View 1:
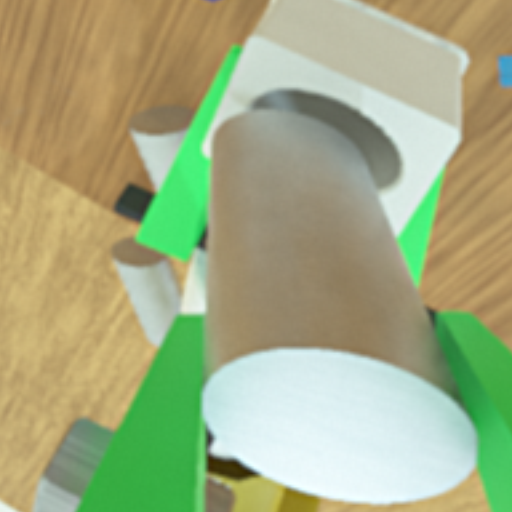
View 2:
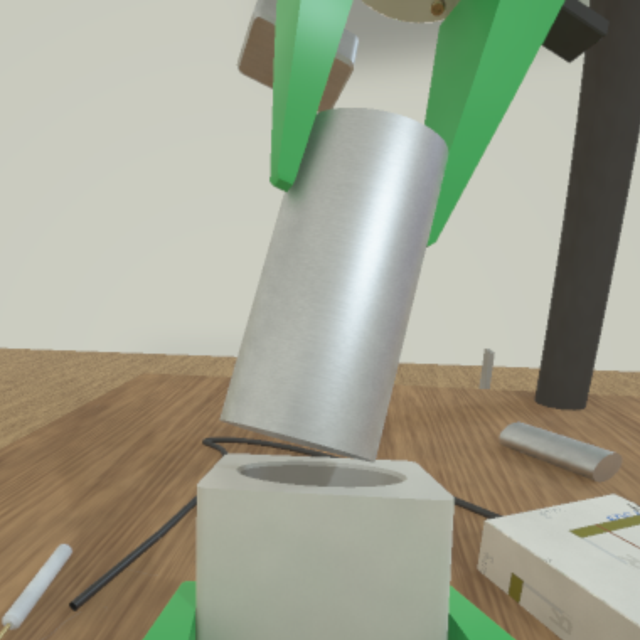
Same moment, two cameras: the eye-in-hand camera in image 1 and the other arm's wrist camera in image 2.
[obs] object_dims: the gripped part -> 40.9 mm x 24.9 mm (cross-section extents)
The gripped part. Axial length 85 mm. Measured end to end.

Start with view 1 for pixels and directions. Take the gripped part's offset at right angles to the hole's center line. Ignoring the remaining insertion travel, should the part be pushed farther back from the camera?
No.

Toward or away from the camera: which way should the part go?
Toward the camera

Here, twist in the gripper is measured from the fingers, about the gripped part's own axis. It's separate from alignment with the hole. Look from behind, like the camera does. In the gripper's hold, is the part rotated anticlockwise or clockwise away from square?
It's rotated clockwise by 20 degrees.

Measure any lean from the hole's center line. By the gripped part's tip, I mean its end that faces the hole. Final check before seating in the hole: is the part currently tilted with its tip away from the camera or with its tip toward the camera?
It is tilted with its tip 12° away from the camera.

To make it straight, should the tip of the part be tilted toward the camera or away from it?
The tip should be tilted 12° toward the camera.

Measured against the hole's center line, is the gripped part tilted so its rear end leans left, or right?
right

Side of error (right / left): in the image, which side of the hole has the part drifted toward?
Left

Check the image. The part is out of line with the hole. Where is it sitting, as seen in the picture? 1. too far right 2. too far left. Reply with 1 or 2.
2

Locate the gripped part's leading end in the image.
[289, 159]

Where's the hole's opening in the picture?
[322, 143]

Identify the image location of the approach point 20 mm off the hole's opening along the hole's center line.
[308, 187]

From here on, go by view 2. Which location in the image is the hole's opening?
[319, 472]

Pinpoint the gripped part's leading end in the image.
[295, 441]

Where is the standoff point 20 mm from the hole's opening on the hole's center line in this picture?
[321, 396]

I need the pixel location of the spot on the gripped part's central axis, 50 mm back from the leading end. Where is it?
[342, 261]

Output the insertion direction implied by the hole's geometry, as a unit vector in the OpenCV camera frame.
[-0.02, 1.00, 0.07]

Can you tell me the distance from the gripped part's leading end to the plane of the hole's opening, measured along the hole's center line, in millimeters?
8.6 mm

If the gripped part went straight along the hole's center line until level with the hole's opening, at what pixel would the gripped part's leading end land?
[294, 474]

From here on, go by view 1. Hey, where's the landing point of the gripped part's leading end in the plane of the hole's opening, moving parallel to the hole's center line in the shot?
[296, 141]
